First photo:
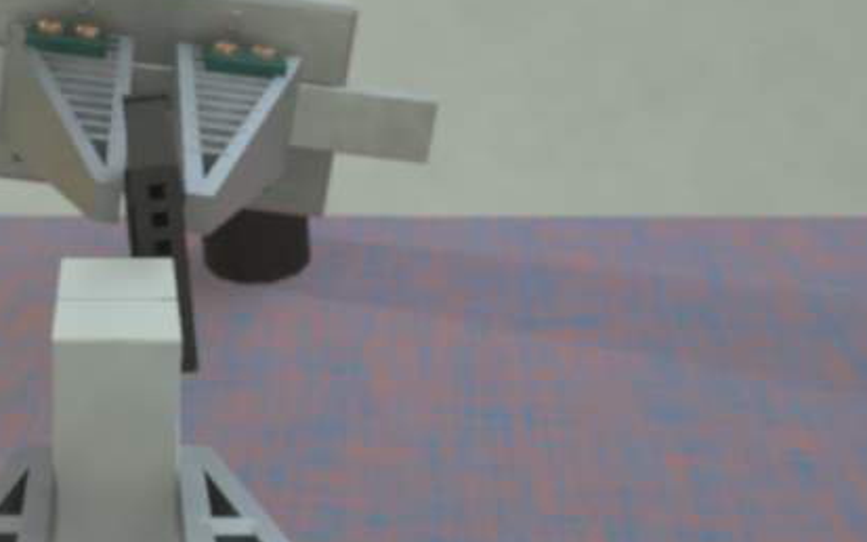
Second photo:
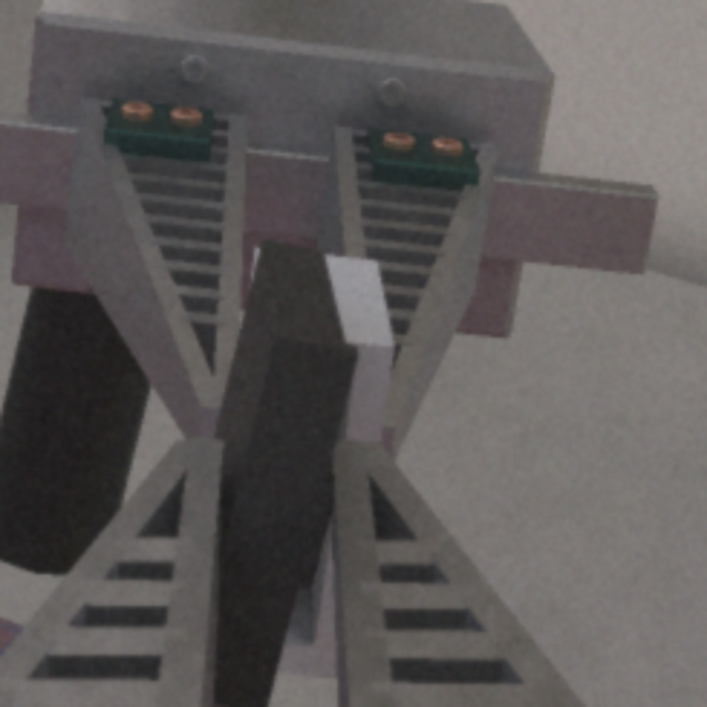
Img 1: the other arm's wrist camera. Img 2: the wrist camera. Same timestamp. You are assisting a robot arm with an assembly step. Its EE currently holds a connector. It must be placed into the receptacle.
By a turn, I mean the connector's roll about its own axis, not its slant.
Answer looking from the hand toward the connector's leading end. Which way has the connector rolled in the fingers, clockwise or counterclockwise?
clockwise
